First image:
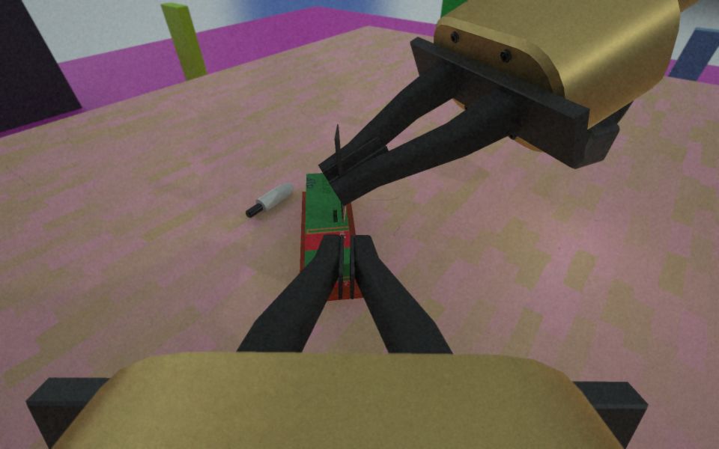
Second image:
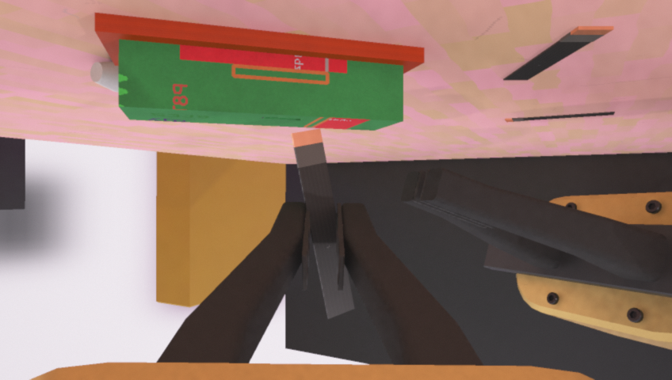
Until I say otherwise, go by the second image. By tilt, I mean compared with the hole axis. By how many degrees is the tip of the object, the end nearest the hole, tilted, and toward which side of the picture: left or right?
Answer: 11° to the left

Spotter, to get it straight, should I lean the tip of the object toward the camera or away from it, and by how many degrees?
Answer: Away from the camera, 5°

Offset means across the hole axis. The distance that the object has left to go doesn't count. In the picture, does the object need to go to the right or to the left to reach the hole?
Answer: It needs to go to the left.

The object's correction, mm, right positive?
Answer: -6 mm

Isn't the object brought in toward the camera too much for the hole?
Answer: Yes

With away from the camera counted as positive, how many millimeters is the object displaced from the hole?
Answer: -3 mm
